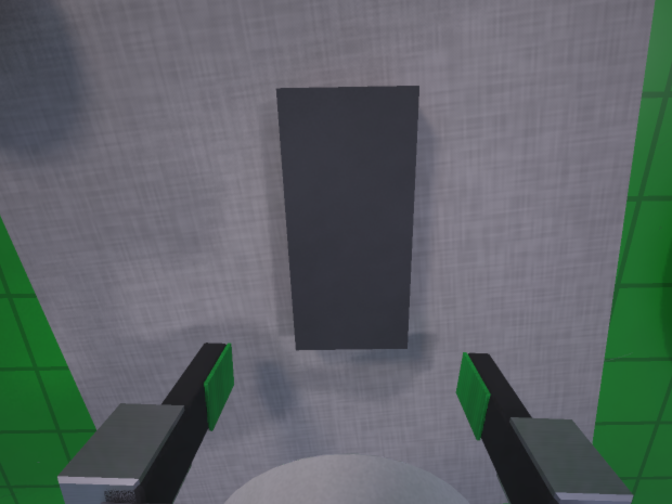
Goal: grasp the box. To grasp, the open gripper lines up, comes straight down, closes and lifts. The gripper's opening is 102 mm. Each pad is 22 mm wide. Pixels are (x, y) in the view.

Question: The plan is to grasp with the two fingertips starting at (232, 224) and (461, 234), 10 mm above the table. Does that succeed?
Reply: Yes
